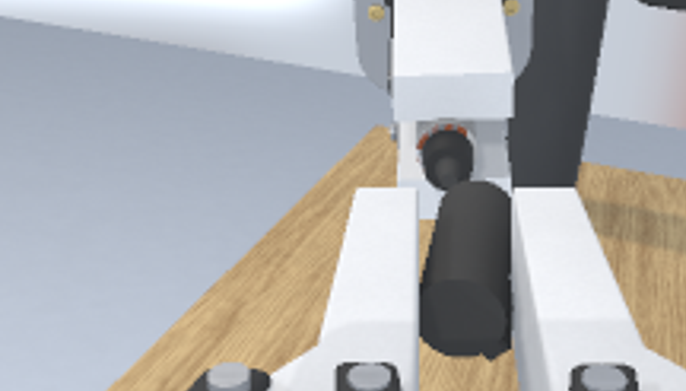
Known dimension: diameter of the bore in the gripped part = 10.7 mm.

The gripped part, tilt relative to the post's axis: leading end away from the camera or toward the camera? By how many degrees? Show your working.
If it were straight, the gripped part would be seen about 27° from end-on
It's seen about 27° from end-on
Its back end leans 27 - 27 = 0°
Final answer: 0 degrees
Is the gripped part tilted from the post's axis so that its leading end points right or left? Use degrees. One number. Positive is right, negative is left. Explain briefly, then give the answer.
Leading end at [477, 213]
30 mm back along its center line: [461, 307]
If it were straight, that would be at [487, 309]
The difference has a component of 26.4 px left
At about 7.06 px/mm, that's 26.4 / 7.06 = 3.7 mm
Its back end leans asin(3.7 / 30) = 7° that way, so its leading end points right
Final answer: +7
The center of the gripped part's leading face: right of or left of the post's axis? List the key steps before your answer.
Leading end at [477, 213], post at [448, 180]
Gap along the axis ≈ 9.8 mm
Pushed straight on, it lands at [474, 187]
Its miss has a component of 24.6 px right
Scale that way ≈ 5.63 px/mm
Offset = 24.6 / 5.63 = 4.4 mm
Final answer: right
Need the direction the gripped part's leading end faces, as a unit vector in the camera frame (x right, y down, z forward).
[0.19, -0.42, 0.89]
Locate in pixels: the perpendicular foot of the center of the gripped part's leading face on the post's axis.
[450, 205]
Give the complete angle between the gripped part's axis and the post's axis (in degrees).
7 degrees
